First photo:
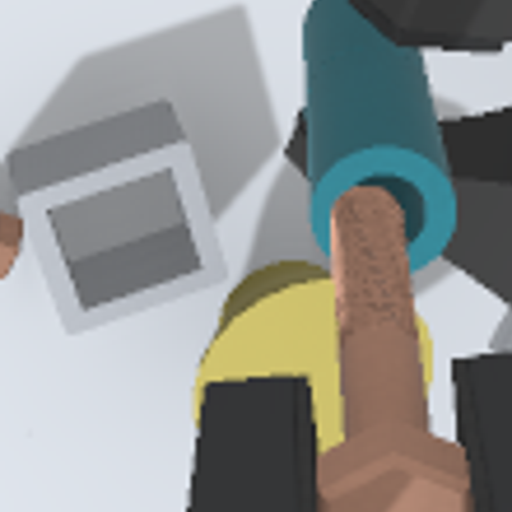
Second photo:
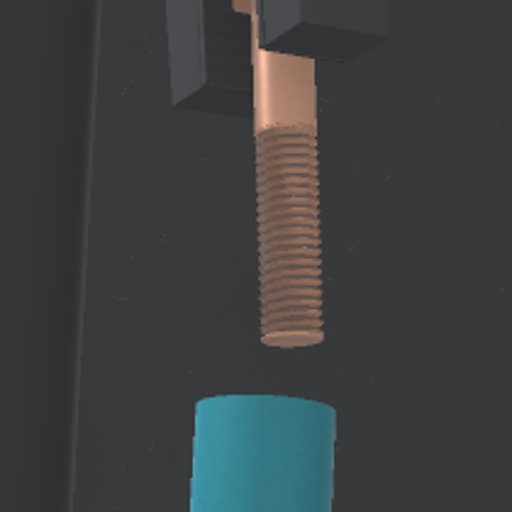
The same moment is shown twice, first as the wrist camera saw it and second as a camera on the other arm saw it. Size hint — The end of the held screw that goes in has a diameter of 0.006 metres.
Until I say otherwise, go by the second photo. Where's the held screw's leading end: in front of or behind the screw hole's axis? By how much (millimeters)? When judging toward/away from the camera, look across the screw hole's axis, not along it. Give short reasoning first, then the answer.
The second photo: tip at (292, 341), screw hole at (265, 408)
The first photo: tip at (365, 215), screw hole at (383, 214)
Let g be the gap along the axis, d the offset away from the second photo's camera, and s the offset to the right in the second photo
s ≈ 2.1 mm
In the second photo it looks 6.4 mm out along the axis: 0.98 g - 0.19 d = 6.4
In the first photo it looks -1.4 mm across the axis (right is positive): -0.83 d + 0.55 s = -1.4
Solving: g = 7.1 mm, d = 3.1 mm
Answer: 3.1 mm behind

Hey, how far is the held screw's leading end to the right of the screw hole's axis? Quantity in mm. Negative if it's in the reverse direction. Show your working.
Tip at (292, 341), screw hole at (265, 408)
Gap along the axis ≈ 7.0 mm
Pushed straight in, it lands at (288, 416)
Its miss has a component of 23.5 px to the right
Scale that way ≈ 11.06 px/mm
Offset = 23.5 / 11.06 = 2.1 mm
Answer: 2.1

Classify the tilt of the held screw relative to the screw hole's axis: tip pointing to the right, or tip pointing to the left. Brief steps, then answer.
Tip at (292, 341)
20 mm back along its center line: (285, 133)
If it were straight, that would be at (302, 136)
The difference has a component of 16.4 px to the left
At about 10.59 px/mm, that's 16.4 / 10.59 = 1.5 mm
Its tail end leans asin(1.5 / 20) = 4° that way, so its tip points to the right
Answer: Right

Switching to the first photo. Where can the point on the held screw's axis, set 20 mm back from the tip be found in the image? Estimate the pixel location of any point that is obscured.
(380, 360)

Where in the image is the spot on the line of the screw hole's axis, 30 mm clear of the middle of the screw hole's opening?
(408, 401)

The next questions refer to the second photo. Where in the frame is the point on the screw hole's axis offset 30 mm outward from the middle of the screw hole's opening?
(281, 93)

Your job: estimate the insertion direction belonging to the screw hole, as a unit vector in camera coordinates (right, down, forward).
[-0.06, 0.98, -0.18]

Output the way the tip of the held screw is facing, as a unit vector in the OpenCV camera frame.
[0.02, 0.99, -0.14]

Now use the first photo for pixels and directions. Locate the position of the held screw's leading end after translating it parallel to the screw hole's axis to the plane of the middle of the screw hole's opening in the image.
(361, 179)
